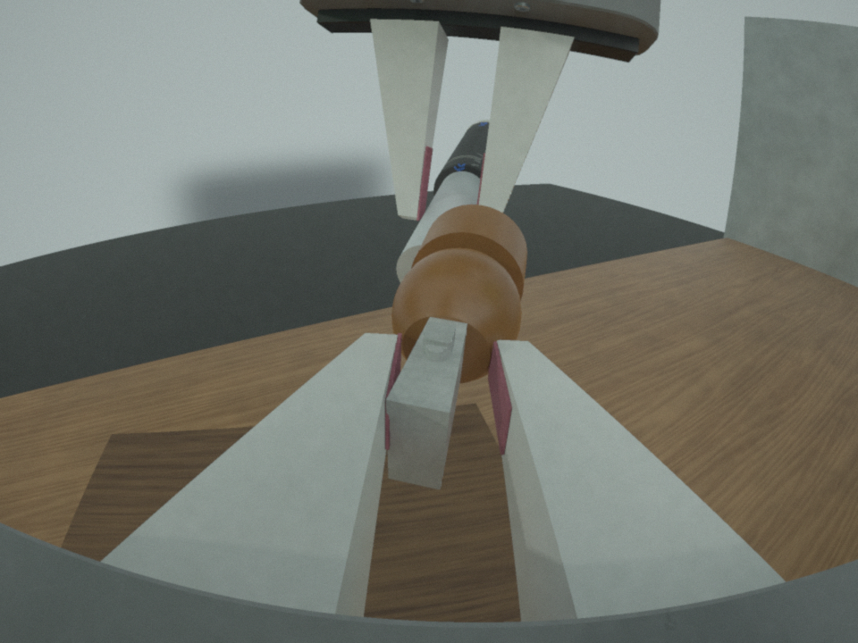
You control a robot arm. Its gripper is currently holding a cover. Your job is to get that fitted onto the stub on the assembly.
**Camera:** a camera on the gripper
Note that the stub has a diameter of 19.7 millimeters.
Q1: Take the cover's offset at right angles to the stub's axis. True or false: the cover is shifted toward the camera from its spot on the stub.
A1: True
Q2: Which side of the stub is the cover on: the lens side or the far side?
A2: the lens side
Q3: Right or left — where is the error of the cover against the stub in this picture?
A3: Right
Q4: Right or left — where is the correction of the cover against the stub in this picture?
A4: Left
